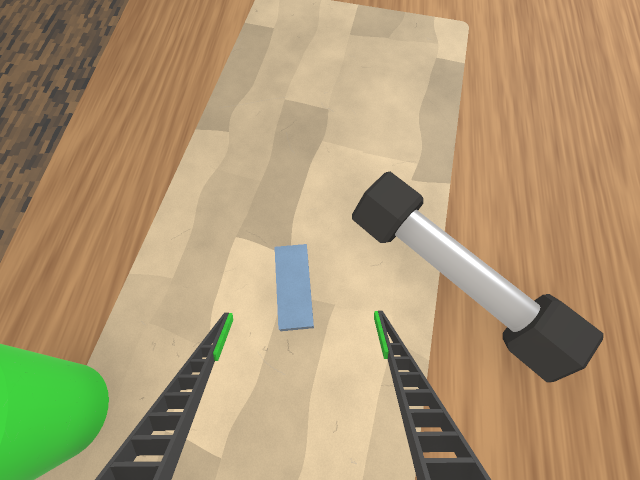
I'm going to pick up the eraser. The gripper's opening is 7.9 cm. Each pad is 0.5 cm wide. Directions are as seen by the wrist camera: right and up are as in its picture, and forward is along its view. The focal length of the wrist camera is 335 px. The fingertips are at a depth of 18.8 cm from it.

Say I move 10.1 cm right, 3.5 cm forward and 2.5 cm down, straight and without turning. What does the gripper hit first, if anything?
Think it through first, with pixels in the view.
Path of the gripper's tip: (303, 315) to (458, 341)
Height above the table: 5.6 cm to 1.3 cm
After 9.2 cm, a finger hits the dumbbell at (508, 344).
Answer: The dumbbell
